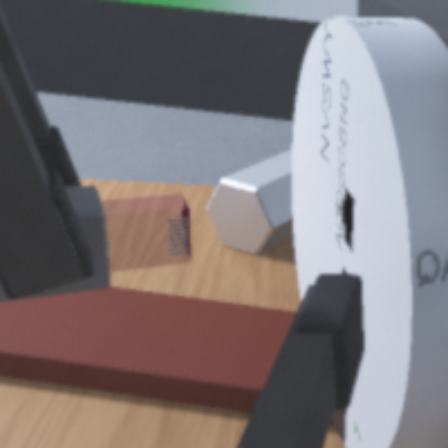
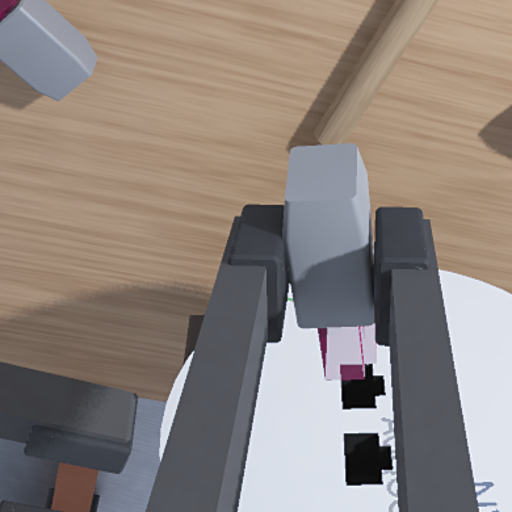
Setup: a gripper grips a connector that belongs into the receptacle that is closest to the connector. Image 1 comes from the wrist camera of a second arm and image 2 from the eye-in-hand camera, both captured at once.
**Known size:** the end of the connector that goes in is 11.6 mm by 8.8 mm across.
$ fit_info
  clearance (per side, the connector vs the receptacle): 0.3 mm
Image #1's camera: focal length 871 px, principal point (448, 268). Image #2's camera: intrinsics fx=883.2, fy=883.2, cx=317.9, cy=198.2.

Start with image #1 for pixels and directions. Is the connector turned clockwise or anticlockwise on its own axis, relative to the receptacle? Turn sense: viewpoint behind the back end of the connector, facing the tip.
Clockwise

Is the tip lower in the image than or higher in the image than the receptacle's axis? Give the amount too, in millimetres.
Higher, 0.5 mm

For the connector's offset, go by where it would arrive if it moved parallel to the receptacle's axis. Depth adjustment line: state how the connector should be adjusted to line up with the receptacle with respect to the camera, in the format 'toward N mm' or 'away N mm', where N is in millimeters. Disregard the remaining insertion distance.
away 4.4 mm

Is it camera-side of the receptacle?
Yes.

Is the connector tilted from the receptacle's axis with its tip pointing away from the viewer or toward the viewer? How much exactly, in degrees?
Away, 5 degrees

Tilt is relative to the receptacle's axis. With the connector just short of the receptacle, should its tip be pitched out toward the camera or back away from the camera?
Out toward the camera
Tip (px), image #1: (187, 228)
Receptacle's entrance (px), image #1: (348, 219)
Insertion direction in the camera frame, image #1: [0.93, -0.09, 0.36]
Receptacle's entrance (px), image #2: (362, 458)
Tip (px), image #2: (345, 354)
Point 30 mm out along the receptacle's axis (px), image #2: (366, 356)
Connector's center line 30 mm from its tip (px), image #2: (328, 223)
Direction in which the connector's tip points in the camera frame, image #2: [0.10, 0.78, 0.62]
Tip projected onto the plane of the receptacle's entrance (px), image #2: (344, 468)
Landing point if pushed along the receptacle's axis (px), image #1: (354, 217)
